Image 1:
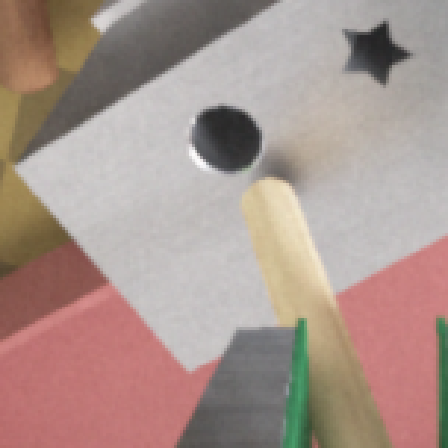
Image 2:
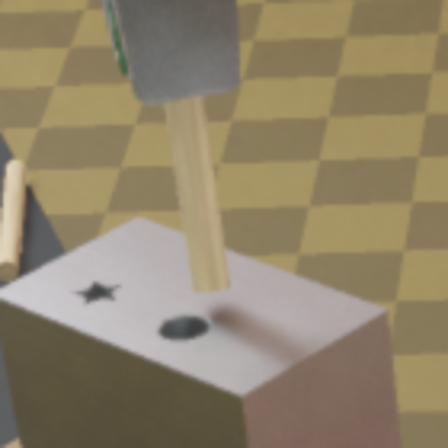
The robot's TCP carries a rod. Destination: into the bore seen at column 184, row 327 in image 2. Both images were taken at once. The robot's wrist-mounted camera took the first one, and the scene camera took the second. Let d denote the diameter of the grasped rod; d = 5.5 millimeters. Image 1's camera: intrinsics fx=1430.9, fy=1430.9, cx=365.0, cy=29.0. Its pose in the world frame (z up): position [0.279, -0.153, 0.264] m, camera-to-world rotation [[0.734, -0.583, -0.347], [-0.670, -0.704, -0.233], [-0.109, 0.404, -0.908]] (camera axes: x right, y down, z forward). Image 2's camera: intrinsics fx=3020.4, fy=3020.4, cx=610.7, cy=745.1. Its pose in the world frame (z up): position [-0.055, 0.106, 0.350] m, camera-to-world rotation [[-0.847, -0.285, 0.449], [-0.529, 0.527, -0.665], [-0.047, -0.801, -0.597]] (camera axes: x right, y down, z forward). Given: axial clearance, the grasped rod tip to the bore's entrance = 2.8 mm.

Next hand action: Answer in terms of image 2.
Swing the rod's back end 21 degrees towards the camera, pivoting on its tip. Shift the rod 5 mm left and 5 mm towards the camera. Then guide it straight in.
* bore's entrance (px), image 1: (225, 140)
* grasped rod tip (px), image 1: (267, 202)
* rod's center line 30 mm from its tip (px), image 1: (336, 393)
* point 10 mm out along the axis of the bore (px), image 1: (204, 191)
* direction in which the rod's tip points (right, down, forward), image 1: [-0.25, -0.42, 0.87]
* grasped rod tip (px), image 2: (211, 289)
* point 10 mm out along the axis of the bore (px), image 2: (175, 265)
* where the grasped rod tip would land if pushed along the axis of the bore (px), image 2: (214, 306)
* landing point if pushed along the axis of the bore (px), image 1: (272, 188)
